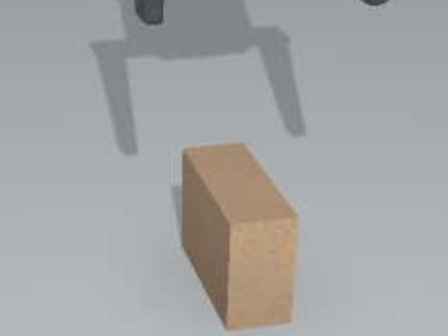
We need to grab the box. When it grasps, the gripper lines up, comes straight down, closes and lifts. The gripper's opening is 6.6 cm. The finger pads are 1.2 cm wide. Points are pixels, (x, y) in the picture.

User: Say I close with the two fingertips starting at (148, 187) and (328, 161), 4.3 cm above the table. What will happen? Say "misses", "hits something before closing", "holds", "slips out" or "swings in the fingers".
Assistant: misses
